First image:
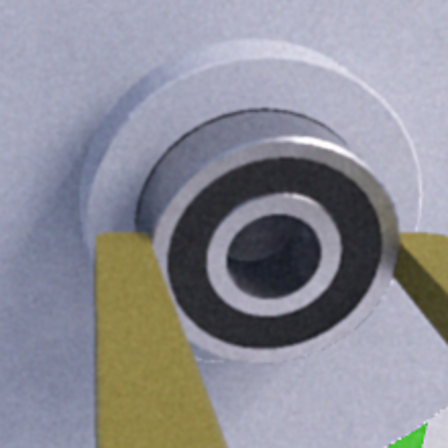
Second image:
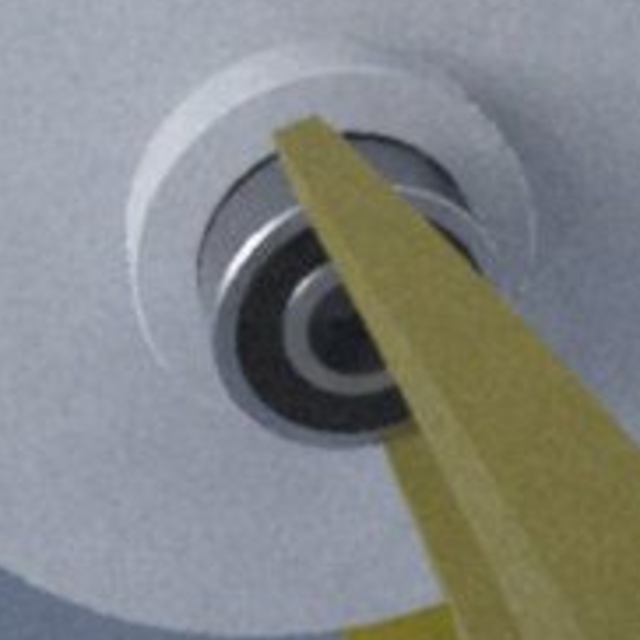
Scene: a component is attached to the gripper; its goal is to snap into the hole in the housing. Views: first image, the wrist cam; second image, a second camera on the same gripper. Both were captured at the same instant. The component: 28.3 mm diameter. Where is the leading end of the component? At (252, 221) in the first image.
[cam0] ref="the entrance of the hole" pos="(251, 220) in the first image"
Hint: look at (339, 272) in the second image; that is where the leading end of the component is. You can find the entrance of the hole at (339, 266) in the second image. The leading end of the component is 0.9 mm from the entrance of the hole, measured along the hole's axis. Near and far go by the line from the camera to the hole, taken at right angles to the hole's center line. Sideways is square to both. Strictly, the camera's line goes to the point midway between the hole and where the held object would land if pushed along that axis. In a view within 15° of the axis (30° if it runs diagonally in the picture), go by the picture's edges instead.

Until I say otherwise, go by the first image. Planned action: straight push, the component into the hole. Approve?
Yes. It's lined up and straight, so slide it straight in.
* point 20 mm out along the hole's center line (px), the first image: (293, 292)
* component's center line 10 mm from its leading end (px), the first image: (272, 255)
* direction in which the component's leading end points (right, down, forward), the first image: [0.04, -0.40, 0.91]
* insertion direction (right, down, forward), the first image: [0.04, -0.40, 0.92]
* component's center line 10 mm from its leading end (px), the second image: (362, 323)
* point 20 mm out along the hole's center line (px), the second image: (387, 375)
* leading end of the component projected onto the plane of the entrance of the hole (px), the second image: (337, 267)
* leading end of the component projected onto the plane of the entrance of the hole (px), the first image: (250, 219)
